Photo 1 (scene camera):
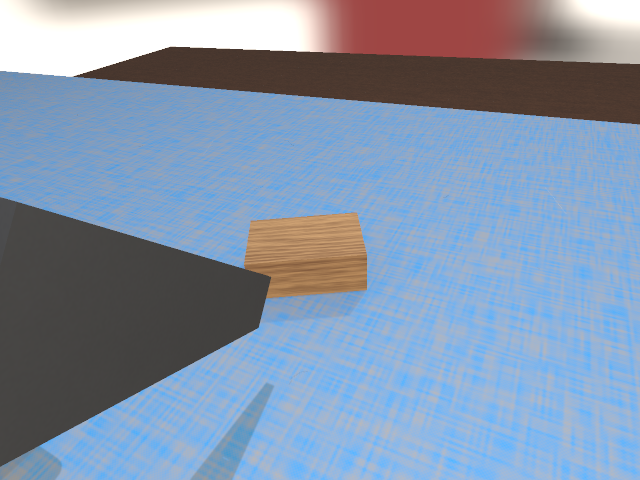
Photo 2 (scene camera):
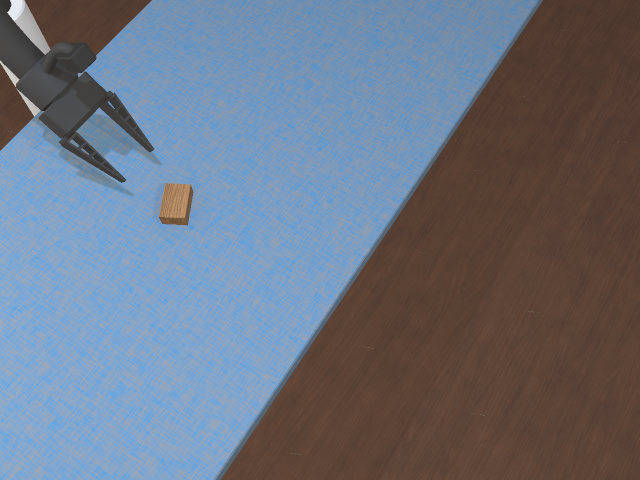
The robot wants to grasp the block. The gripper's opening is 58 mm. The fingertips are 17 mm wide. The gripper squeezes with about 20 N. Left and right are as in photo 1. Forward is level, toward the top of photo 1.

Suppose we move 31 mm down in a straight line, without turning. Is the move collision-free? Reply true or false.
true
